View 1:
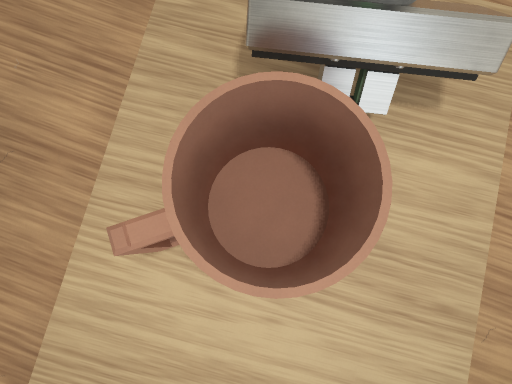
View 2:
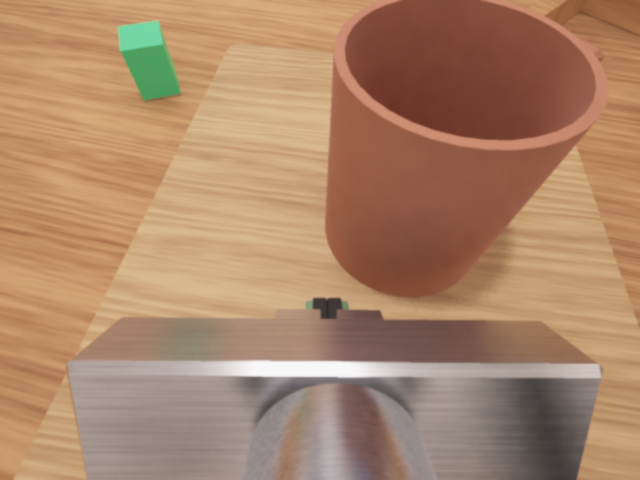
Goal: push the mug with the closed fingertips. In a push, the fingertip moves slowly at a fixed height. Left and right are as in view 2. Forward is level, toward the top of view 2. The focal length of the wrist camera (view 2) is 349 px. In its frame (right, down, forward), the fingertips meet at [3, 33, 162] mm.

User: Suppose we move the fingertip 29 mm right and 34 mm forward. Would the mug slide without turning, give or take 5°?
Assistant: Yes.
